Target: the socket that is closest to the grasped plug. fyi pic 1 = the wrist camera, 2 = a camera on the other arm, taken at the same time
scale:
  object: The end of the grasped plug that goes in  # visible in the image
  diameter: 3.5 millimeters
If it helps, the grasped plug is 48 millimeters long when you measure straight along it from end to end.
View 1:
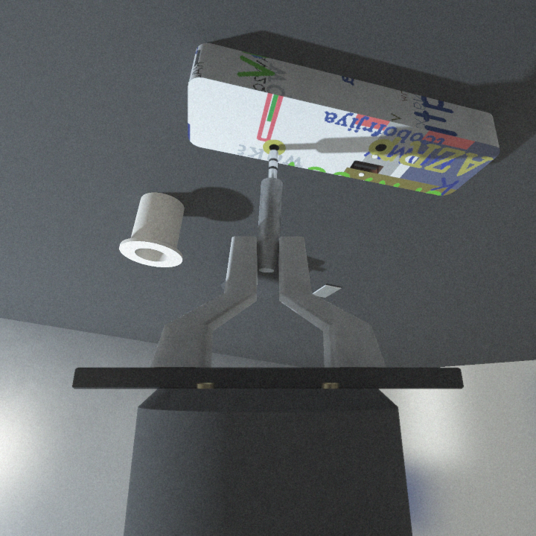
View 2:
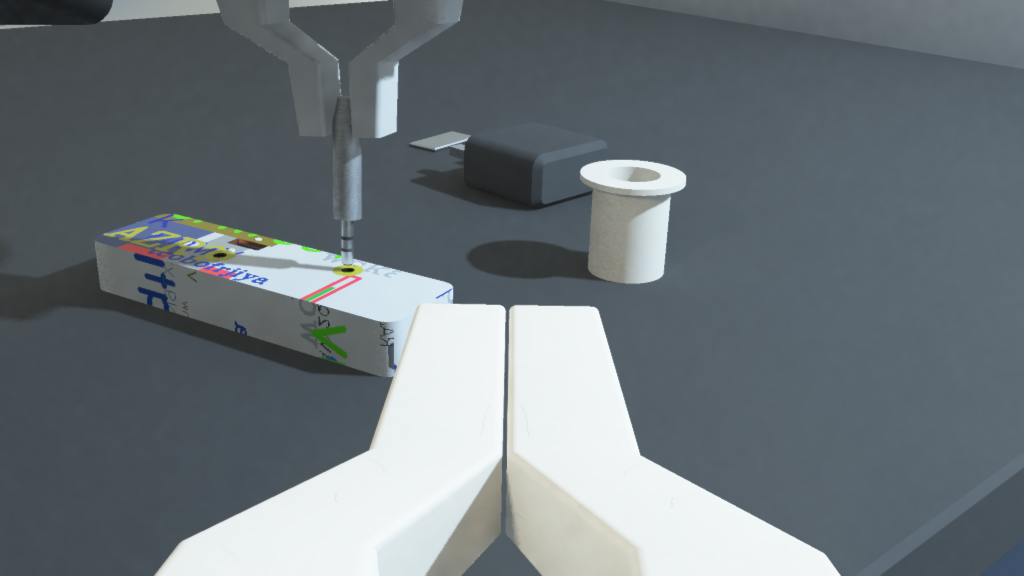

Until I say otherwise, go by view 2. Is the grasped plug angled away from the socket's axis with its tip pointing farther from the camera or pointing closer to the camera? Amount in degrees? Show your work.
If it were straight, the grasped plug would be seen about 69° from end-on
It's seen about 74° from end-on
Its back end leans 74 - 69 = 5° farther from the camera, so its tip points closer to the camera
Answer: closer, 5°
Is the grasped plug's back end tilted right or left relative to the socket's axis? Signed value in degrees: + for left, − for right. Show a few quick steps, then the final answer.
Tip at (347, 264)
30 mm back along its center line: (347, 162)
If it were straight, that would be at (344, 164)
The difference has a component of 2.6 px right
At about 3.59 px/mm, that's 2.6 / 3.59 = 0.7 mm
Its back end leans asin(0.7 / 30) = 1° that way, so its tip points left
Answer: -1
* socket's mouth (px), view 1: (274, 147)
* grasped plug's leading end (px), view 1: (273, 151)
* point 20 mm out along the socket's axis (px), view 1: (270, 190)
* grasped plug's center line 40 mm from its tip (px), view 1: (267, 247)
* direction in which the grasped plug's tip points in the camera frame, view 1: [0.06, -0.95, 0.30]
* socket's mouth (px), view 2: (347, 270)
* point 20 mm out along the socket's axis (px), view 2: (346, 204)
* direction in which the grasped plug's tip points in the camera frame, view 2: [-0.04, 0.96, 0.29]
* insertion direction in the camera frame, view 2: [-0.03, 0.92, 0.38]
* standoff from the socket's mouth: 1.8 mm
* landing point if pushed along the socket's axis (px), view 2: (347, 270)
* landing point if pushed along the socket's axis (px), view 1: (274, 147)
